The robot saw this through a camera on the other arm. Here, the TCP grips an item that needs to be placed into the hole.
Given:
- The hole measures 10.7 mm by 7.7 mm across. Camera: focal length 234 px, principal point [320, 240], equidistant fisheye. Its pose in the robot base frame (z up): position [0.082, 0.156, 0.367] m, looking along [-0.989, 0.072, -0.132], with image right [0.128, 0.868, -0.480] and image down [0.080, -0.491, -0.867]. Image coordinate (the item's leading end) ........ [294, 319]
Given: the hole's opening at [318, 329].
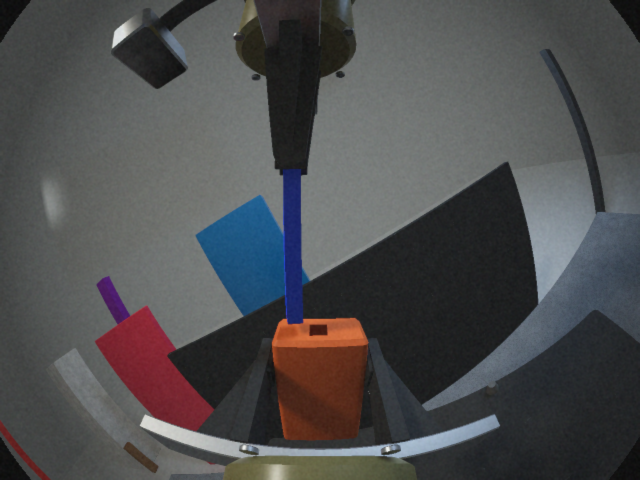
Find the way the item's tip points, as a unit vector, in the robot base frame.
[0.00, -0.48, -0.88]
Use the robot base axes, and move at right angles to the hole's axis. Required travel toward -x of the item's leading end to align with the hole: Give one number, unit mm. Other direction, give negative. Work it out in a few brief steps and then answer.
Move to the right ≈ 9.9 mm, along [0.06, 0.88, -0.48]
Move further from the camera ≈ -0.9 mm, along [-1.00, 0.05, -0.03]
x: 9.9 × 0.06 + -0.9 × -1.0 = 1.5 mm
Answer: -1.5
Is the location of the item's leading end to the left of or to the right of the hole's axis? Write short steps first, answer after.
Tip at [294, 319], hole at [318, 329]
Gap along the axis ≈ 4.5 mm
Pushed straight in, it lands at [294, 329]
Its miss has a component of 23.5 px to the left
Scale that way ≈ 2.37 px/mm
Offset = 23.5 / 2.37 = 9.9 mm
Answer: left
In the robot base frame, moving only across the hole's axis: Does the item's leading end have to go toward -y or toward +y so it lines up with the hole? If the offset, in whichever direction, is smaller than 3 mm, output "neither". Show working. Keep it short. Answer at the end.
Move to the right ≈ 9.9 mm, along [0.06, 0.88, -0.48]
Move further from the camera ≈ -0.9 mm, along [-1.00, 0.05, -0.03]
y: 9.9 × 0.88 + -0.9 × 0.05 = 8.7 mm
Answer: +y
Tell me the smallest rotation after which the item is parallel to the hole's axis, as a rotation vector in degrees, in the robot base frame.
[0, 0, 0]
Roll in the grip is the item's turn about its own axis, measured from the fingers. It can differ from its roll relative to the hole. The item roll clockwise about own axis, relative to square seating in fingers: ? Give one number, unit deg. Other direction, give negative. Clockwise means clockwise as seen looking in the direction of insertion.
-10
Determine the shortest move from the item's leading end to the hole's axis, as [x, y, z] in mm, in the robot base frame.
[1.6, 8.7, -4.7]
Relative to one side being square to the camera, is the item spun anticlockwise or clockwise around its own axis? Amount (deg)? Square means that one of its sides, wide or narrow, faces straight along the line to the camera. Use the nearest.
anticlockwise, 4 degrees
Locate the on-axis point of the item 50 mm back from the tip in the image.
[291, 197]
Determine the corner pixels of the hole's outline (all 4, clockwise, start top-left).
[309, 324], [326, 324], [328, 335], [309, 335]
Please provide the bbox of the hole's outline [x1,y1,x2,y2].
[309, 324, 328, 335]
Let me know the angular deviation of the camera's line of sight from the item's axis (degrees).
66 degrees
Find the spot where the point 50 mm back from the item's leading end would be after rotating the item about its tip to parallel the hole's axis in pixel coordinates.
[291, 197]
